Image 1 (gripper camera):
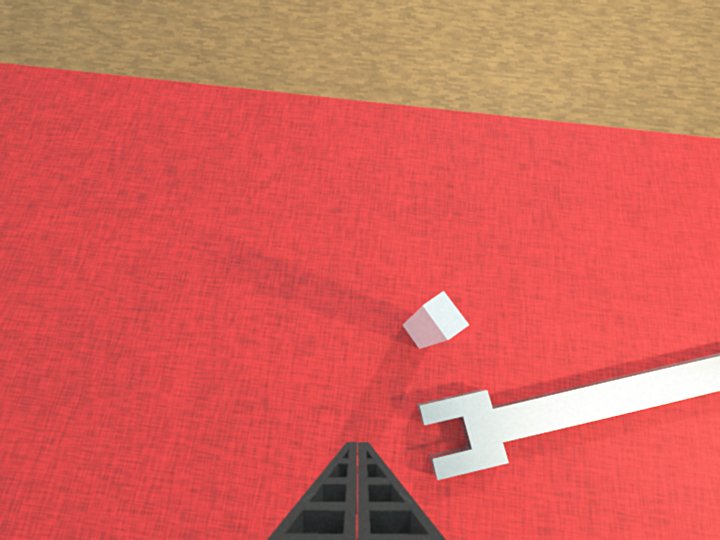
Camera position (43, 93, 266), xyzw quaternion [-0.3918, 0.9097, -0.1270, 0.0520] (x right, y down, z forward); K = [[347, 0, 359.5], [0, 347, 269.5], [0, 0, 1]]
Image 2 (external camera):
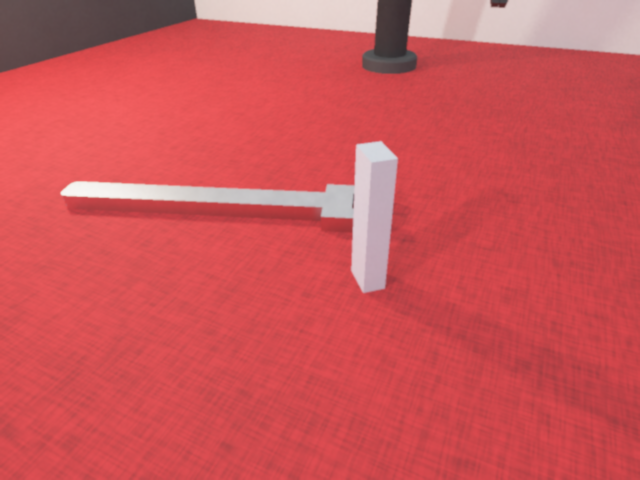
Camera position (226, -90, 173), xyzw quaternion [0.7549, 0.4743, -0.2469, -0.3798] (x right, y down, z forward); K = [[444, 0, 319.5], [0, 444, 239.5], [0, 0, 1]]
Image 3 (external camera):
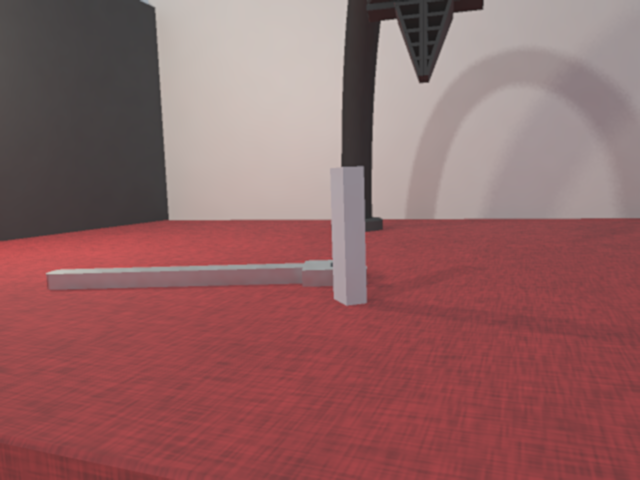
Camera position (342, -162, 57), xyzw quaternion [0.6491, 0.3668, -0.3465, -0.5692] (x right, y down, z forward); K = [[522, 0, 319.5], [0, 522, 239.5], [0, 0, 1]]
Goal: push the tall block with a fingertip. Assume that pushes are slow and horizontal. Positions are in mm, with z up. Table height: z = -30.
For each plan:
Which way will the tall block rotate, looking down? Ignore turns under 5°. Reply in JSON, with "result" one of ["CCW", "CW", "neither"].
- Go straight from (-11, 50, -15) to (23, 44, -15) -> {"result": "CW"}
